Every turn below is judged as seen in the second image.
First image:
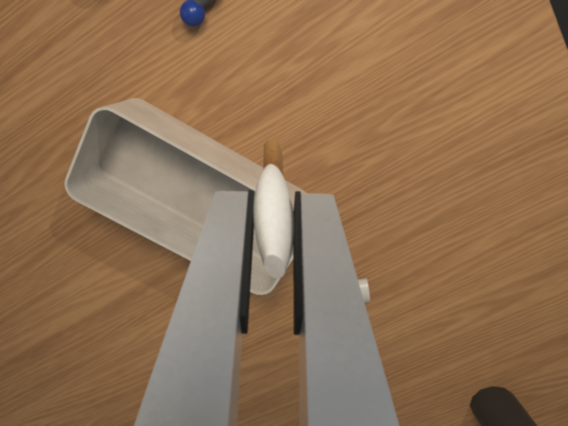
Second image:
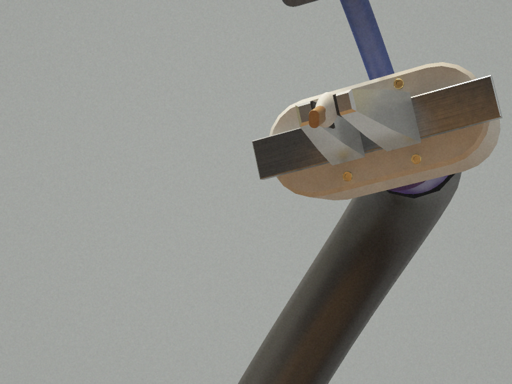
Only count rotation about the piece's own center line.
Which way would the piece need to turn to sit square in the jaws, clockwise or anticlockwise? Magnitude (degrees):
17° anticlockwise
